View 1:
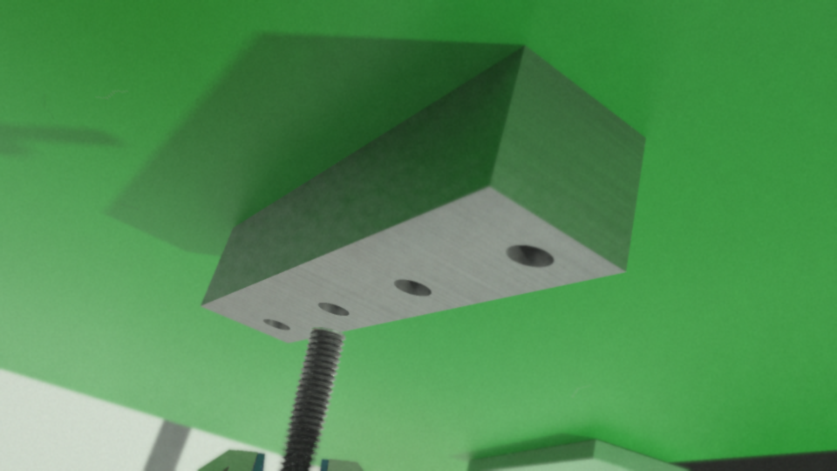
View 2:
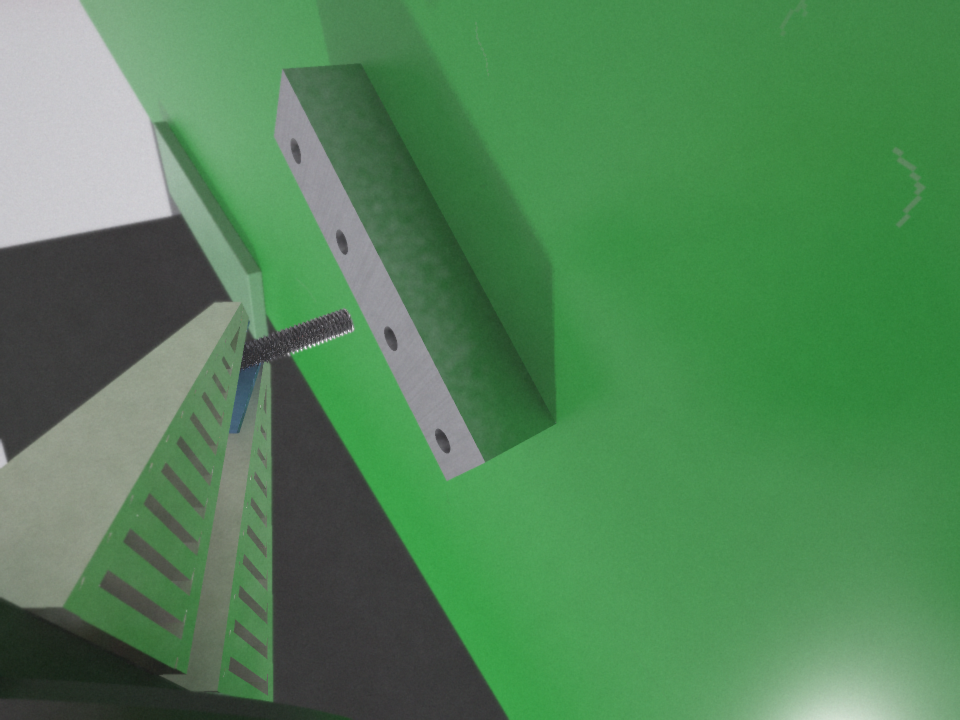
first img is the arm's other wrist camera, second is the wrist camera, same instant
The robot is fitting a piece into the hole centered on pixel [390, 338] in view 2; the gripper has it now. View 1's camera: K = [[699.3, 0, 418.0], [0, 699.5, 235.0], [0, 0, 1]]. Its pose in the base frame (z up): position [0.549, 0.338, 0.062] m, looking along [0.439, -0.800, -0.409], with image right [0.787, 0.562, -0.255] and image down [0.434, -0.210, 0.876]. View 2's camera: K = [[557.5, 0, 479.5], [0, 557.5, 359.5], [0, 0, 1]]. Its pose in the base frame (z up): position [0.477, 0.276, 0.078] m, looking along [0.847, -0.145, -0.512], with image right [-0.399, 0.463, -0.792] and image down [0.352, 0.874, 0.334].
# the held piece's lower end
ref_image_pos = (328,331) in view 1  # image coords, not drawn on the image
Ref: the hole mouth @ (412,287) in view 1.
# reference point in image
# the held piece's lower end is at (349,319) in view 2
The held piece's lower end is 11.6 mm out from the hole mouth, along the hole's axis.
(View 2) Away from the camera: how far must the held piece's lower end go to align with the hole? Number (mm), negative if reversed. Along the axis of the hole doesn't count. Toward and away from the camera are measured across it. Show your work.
View 2: leading end at (349,319), hole at (390,338)
View 1: leading end at (328,331), hole at (412,287)
Let g be the gap along the axis, d the offset away from view 2's camera, and s the offset downward in view 2
s ≈ -7.5 mm
In view 2 it looks 7.3 mm out along the axis: 0.92 g + 0.39 d + 0.01 s = 7.3
In view 1 it looks -11.2 mm across the axis (right is positive): 0.68 d + 0.73 s = -11.2
Solving: g = 11.6 mm, d = -8.4 mm
Answer: 8.4
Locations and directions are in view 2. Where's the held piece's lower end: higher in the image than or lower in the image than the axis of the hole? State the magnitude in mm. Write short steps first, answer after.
Leading end at (349,319), hole at (390,338)
Gap along the axis ≈ 11.6 mm
Pushed straight in, it lands at (393,305)
Its miss has a component of 30.7 px up in the image
Scale that way ≈ 4.09 px/mm
Offset = 30.7 / 4.09 = 7.5 mm
Answer: higher, 7.5 mm
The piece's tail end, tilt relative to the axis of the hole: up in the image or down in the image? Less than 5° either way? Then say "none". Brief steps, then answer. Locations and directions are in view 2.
Leading end at (349,319)
20 mm back along its center line: (261,350)
If it were straight, that would be at (262,348)
The difference has a component of 1.9 px down in the image
At about 4.78 px/mm, that's 1.9 / 4.78 = 0.4 mm
Its tail end leans asin(0.4 / 20) = 1° that way, so its leading end points up in the image
Answer: none
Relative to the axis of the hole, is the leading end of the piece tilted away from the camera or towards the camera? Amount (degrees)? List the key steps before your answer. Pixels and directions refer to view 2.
If it were straight, the piece would be seen about 70° from end-on
It's seen about 75° from end-on
Its tail end leans 75 - 70 = 5° away from the camera, so its leading end points towards the camera
Answer: towards, 5°
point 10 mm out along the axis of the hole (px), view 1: (396,343)
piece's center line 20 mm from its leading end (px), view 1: (298,458)
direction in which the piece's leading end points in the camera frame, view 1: [0.19, -0.91, 0.36]
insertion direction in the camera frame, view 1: [0.25, -0.88, 0.41]
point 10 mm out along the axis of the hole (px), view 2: (354,351)
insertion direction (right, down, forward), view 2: [0.79, -0.33, 0.51]
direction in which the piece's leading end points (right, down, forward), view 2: [0.83, -0.36, 0.43]
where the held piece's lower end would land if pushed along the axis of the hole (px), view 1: (349,268)
